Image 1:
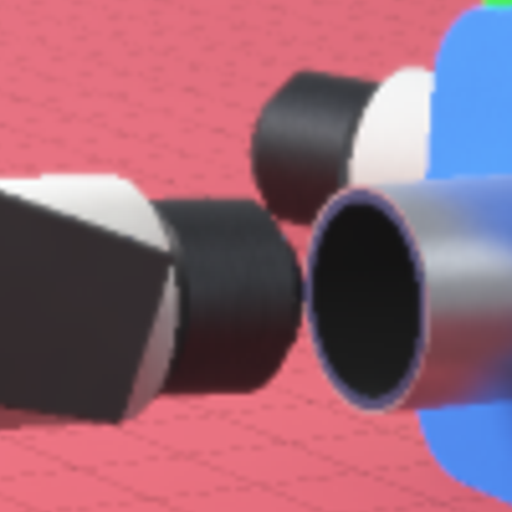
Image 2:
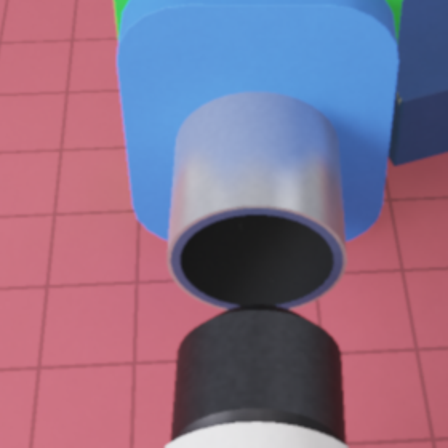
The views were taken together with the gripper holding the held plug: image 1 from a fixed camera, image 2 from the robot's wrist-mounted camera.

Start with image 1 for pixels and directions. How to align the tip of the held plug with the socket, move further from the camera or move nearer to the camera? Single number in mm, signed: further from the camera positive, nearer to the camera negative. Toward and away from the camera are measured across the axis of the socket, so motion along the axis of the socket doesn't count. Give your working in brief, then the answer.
Image 1: tip at (267, 294), socket at (365, 300)
Image 2: tip at (259, 338), socket at (256, 262)
Let g be the gap along the axis, d the offset away from image 1's camera, and s the offset downward in image 1
s ≈ -1.1 mm
In image 1 it looks 7.6 mm out along the axis: 0.84 g + 0.55 d = 7.6
In image 2 it looks 0.3 mm across the axis (right is positive): -0.97 d + 0.26 s = 0.3
Solving: g = 9.4 mm, d = -0.6 mm
Final answer: 0.6
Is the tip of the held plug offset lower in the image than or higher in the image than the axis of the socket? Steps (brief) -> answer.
Tip at (267, 294), socket at (365, 300)
Gap along the axis ≈ 9.4 mm
Pushed straight in, it lands at (368, 285)
Its miss has a component of 14.0 px toward the top of the picture
Scale that way ≈ 12.74 px/mm
Offset = 14.0 / 12.74 = 1.1 mm
Final answer: higher
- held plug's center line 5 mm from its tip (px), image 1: (212, 296)
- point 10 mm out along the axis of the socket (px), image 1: (258, 309)
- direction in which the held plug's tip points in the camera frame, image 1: [0.83, -0.05, 0.56]
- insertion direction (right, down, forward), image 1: [0.83, -0.09, 0.55]
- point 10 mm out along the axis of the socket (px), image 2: (256, 351)
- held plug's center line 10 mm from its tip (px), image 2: (258, 439)
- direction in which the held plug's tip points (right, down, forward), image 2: [0.01, -0.61, 0.79]
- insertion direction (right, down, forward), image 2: [0.00, -0.64, 0.77]
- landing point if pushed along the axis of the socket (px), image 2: (259, 255)
